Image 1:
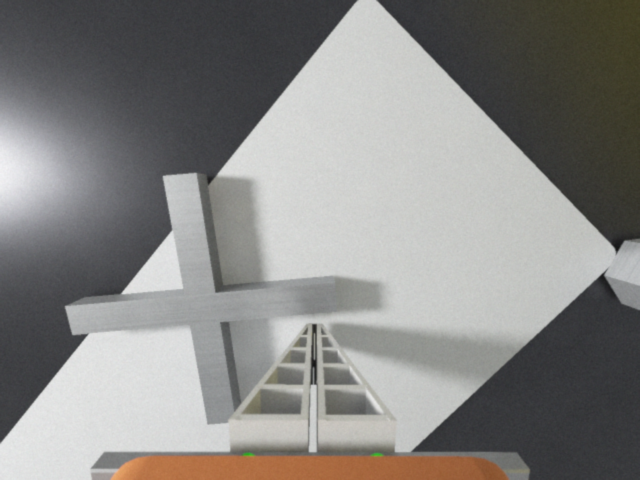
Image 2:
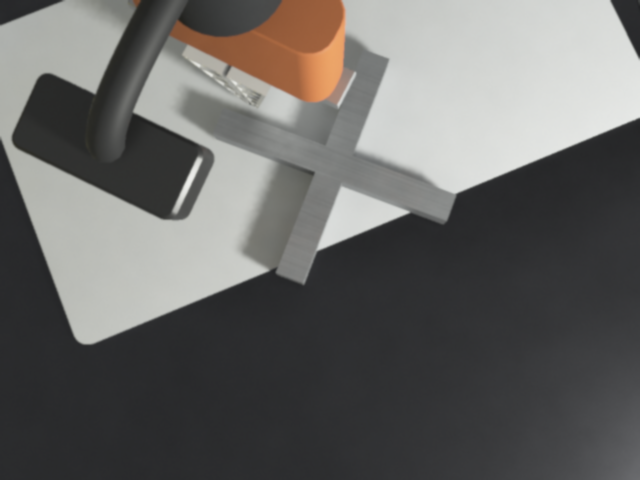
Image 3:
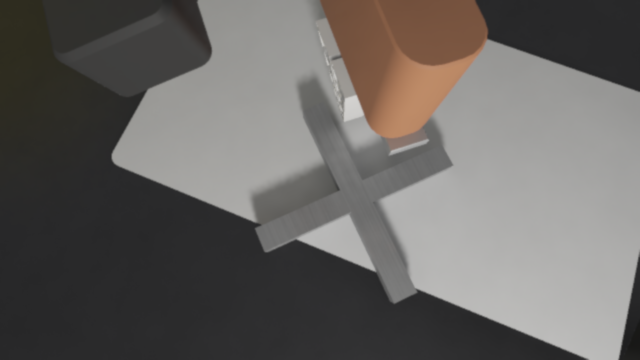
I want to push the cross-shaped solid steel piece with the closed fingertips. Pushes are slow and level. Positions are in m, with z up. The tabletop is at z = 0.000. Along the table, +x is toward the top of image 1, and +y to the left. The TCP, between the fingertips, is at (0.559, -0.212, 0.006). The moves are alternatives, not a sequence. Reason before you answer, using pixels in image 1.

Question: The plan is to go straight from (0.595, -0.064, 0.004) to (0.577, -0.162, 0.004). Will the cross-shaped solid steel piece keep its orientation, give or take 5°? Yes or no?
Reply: Center of mass: (206, 304)
Path: (49, 274) to (227, 305)
The line of the push goes through the center of mass.
That leaves almost no lever to turn it.
Answer: Yes

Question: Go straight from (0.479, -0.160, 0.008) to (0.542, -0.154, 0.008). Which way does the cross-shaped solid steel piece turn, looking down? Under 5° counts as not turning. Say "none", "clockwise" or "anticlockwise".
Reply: Center of mass: (206, 304)
Path: (230, 457) to (215, 363)
The line of the push goes through the center of mass.
That leaves almost no lever to turn it.
Answer: none

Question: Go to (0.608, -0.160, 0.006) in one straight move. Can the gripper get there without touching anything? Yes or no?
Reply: Path of the gripper's tip: (314, 334) to (219, 252)
Height above the table: 0.006 m to 0.006 m
After 0.010 m, a finger hits the cross-shaped solid steel piece at (289, 315).
Answer: No

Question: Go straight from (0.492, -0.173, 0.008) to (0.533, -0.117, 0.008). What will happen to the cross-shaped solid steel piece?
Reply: Center of mass: (206, 304)
Path: (251, 439) to (152, 378)
Looking along the push, its line passes 0.056 m left of the center of mass.
Pushing on the left turns it clockwise.
Answer: It slides, and turns clockwise by about 30° (seen from above).

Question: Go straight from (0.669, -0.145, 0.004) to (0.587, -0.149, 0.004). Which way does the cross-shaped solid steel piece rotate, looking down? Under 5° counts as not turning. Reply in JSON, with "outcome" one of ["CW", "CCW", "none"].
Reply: Center of mass: (206, 304)
Path: (184, 137) to (203, 288)
Looking along the push, its line passes 0.002 m right of the center of mass.
That leaves almost no lever to turn it.
Answer: {"outcome": "none"}

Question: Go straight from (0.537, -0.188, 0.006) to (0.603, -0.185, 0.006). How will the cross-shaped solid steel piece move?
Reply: Center of mass: (206, 304)
Path: (274, 368) to (266, 259)
Looking along the push, its line passes 0.035 m right of the center of mass.
Pushing on the right turns it counterclockwise.
Answer: It slides, and turns counterclockwise by about 30° (seen from above).

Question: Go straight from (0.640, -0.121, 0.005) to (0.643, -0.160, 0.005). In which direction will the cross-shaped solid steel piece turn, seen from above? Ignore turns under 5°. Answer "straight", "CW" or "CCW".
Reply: Center of mass: (206, 304)
Path: (143, 193) to (216, 186)
Looking along the push, its line passes 0.064 m left of the center of mass.
Pushing on the left turns it clockwise.
Answer: CW

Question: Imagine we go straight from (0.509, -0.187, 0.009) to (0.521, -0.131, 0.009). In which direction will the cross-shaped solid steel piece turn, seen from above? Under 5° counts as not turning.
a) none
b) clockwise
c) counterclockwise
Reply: Center of mass: (206, 304)
Path: (272, 415) to (177, 398)
Looking along the push, its line passes 0.060 m left of the center of mass.
Pushing on the left turns it clockwise.
Answer: b
